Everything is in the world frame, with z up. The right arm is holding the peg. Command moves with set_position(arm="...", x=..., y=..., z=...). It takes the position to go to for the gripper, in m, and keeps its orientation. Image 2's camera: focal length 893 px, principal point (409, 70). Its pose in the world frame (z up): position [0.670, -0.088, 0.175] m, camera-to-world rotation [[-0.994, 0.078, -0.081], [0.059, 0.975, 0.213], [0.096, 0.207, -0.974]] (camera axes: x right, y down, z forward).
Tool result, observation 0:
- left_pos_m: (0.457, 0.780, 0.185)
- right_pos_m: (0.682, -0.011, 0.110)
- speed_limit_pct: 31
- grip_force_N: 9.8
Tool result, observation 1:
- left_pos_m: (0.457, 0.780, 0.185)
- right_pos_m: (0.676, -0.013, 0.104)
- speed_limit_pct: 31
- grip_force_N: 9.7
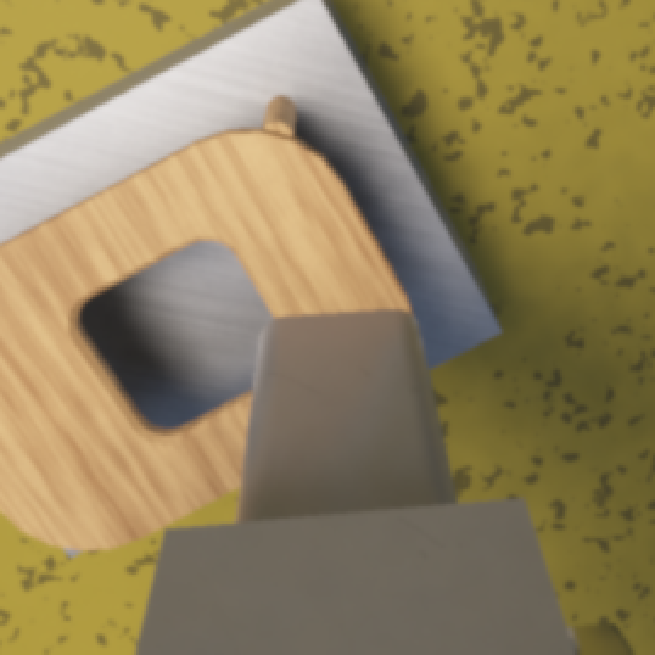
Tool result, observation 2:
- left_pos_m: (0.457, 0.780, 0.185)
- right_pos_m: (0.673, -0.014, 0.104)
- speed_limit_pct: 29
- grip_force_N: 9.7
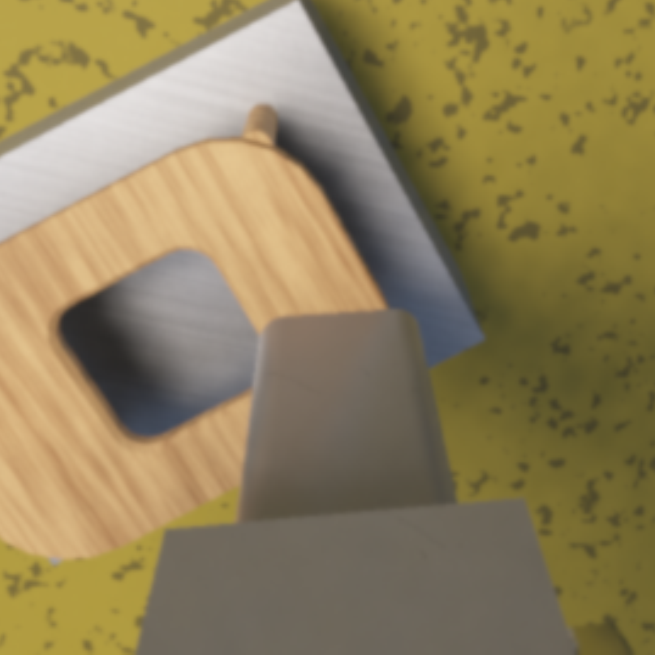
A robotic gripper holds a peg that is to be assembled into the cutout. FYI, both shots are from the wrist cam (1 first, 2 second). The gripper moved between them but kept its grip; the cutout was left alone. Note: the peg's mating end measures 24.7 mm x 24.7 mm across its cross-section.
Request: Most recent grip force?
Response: 9.7 N
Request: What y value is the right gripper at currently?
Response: -0.014 m
